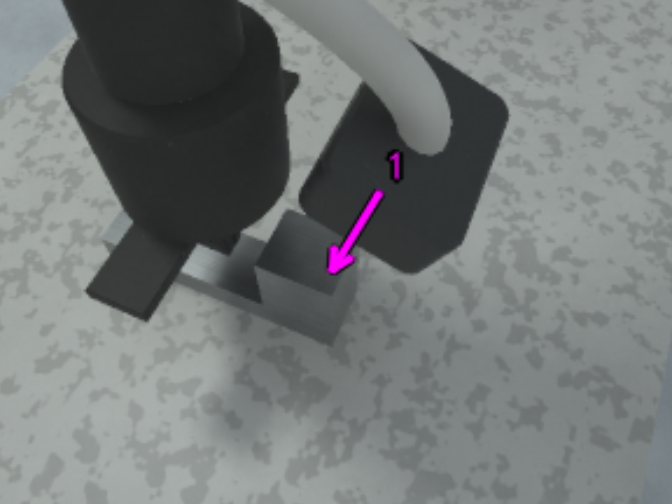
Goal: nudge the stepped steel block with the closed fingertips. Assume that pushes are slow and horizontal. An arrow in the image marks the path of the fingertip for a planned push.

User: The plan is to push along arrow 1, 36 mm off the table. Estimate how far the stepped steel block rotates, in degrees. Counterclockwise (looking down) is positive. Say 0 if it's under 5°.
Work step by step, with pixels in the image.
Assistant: The push goes from [378, 193] to [332, 269].
In the image, it goes mostly down.
The center of mass is at [257, 267]. Projected to the push's height, it's at [253, 248].
The push's line passes right of the center of mass.
Pushing down, right of the center of mass, turns it clockwise.
Answer: -19
